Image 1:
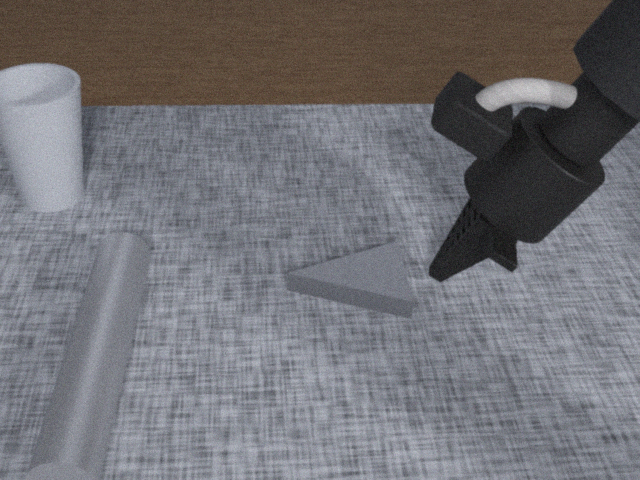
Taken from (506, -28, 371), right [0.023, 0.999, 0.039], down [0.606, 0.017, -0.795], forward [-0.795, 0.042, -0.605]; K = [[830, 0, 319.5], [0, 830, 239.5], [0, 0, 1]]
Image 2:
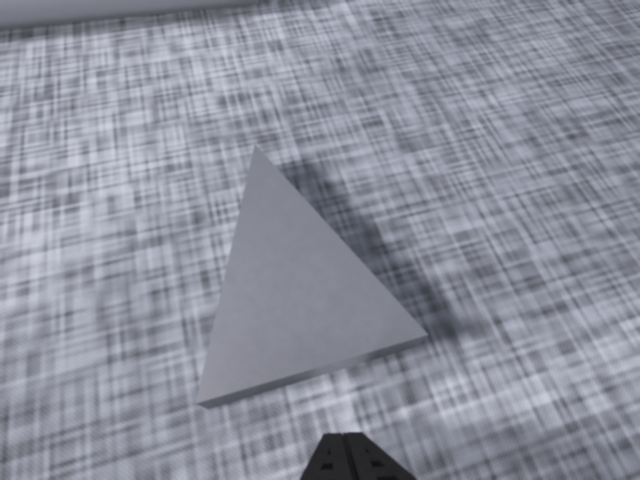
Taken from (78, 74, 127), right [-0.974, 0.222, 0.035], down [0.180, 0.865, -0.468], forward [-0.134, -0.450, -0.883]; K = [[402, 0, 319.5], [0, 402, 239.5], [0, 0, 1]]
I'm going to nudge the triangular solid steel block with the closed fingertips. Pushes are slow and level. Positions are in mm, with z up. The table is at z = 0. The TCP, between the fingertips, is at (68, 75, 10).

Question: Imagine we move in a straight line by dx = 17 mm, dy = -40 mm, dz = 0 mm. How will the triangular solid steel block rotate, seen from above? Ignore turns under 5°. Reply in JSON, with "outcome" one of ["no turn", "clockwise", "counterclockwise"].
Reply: {"outcome": "clockwise"}

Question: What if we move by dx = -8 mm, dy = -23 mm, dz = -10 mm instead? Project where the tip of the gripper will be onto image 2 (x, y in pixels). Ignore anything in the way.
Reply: (348, 362)
